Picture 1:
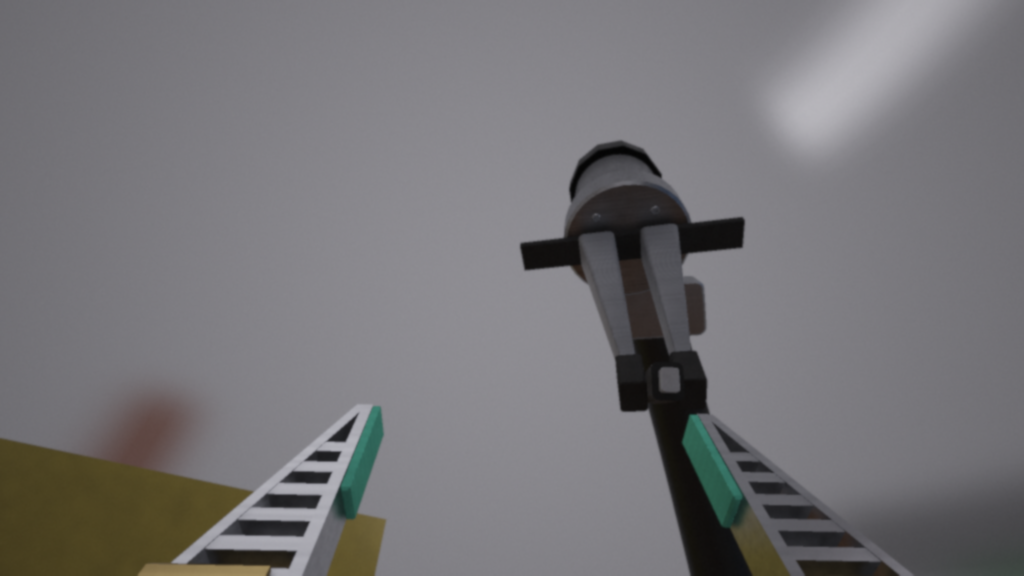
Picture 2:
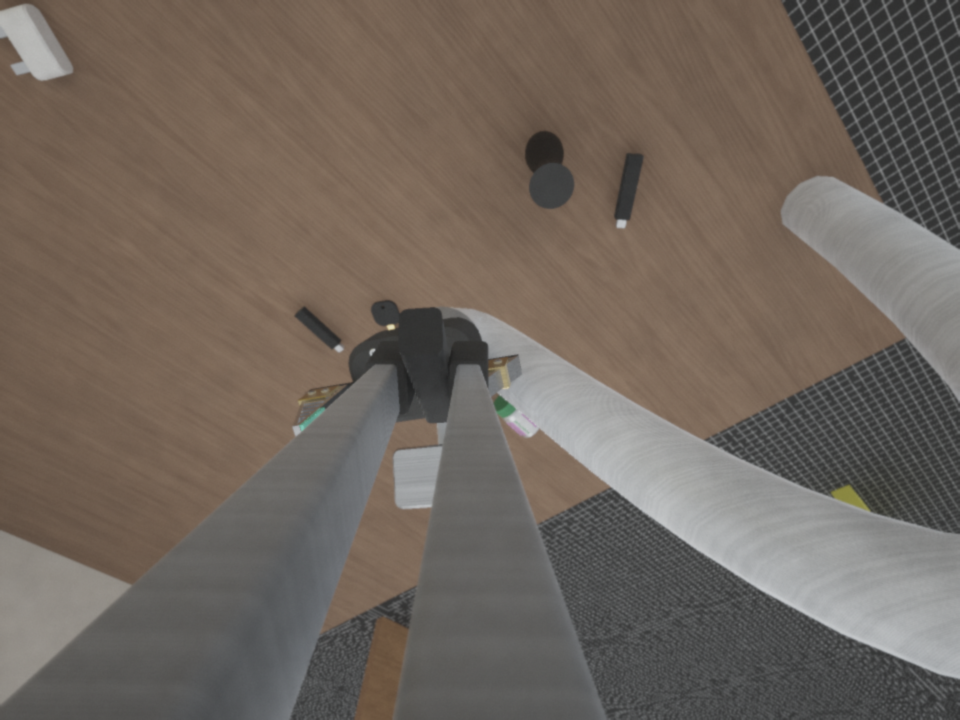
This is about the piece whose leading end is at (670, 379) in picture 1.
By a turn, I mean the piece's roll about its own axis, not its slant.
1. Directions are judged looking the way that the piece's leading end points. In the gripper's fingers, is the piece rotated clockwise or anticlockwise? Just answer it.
Anticlockwise
